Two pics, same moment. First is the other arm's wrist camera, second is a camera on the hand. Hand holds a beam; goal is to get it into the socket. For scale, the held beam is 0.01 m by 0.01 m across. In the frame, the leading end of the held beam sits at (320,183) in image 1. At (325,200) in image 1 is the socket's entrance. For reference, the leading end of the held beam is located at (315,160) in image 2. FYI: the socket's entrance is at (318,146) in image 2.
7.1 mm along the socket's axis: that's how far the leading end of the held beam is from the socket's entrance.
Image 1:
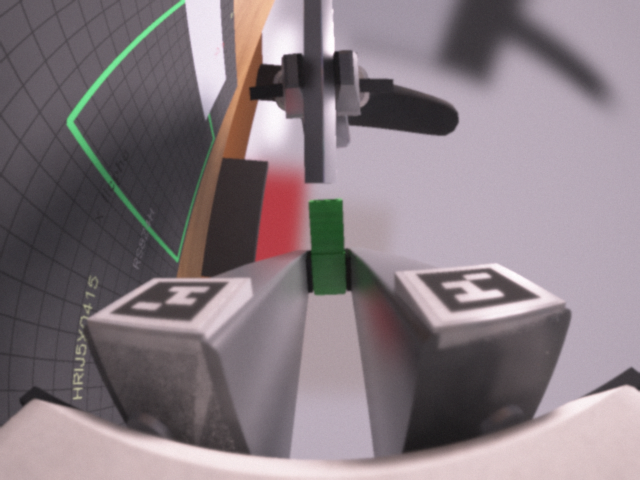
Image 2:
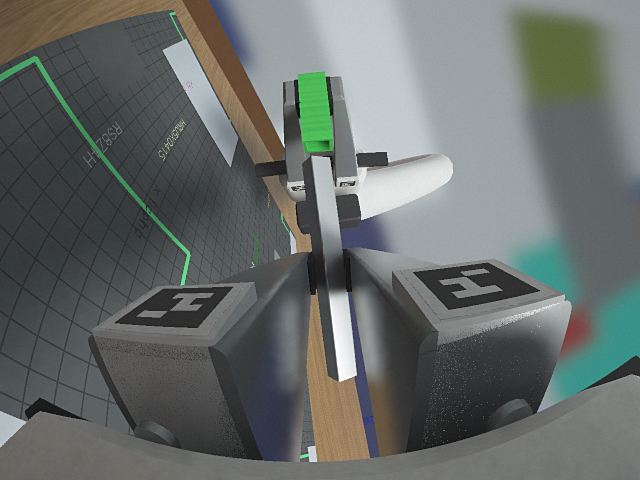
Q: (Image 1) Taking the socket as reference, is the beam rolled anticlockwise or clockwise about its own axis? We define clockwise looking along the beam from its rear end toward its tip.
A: clockwise

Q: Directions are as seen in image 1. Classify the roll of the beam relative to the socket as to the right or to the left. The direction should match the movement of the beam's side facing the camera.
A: left

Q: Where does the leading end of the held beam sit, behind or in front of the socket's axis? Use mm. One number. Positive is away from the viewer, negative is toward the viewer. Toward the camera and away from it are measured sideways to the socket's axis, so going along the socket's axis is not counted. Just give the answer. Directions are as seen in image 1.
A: -0.5

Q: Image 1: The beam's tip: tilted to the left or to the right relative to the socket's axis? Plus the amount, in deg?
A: left, 2.3°

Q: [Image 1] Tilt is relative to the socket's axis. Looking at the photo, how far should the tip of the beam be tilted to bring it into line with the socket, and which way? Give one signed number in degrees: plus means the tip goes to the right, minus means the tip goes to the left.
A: 2.3°

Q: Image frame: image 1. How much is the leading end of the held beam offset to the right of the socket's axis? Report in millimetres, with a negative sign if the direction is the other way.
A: -1.7

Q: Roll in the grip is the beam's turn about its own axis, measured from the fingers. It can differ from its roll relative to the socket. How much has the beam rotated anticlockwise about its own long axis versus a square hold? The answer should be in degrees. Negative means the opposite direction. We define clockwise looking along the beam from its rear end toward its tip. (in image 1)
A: -31.8
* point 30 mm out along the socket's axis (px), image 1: (321,129)
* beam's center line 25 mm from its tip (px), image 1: (319,124)
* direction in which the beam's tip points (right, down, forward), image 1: [0.01, 0.98, 0.19]
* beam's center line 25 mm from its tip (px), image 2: (322,213)
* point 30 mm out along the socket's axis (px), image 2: (323,208)
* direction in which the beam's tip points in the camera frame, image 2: [-0.12, -0.99, 0.10]
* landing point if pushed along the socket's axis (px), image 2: (314,146)
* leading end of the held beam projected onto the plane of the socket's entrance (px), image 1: (321,200)
